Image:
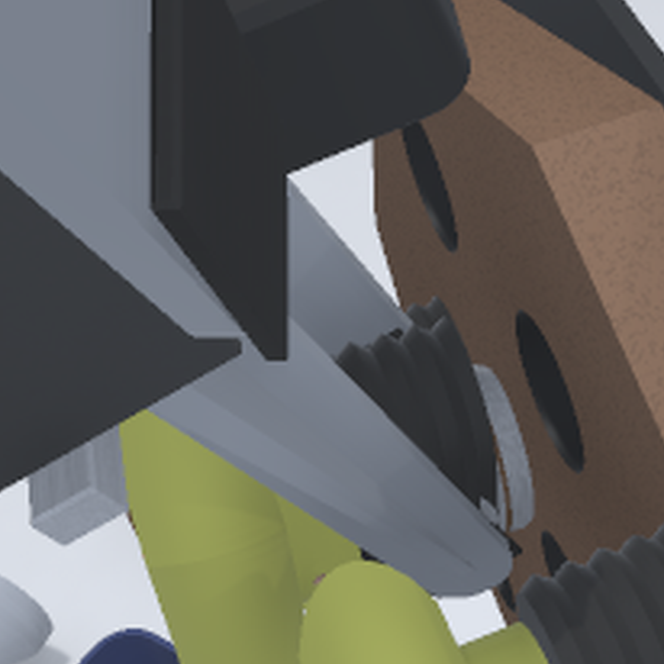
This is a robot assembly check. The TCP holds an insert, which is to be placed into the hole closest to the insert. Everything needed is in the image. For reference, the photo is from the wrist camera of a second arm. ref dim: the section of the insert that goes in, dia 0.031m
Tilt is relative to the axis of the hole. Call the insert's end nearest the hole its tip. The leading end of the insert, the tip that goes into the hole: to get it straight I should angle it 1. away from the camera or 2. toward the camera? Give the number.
2
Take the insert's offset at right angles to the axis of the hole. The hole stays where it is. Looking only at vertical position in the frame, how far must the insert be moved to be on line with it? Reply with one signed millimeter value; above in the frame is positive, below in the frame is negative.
+6.2 mm
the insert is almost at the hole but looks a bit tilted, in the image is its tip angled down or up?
its tip is angled down.
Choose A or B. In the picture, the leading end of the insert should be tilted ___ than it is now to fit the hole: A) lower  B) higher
B
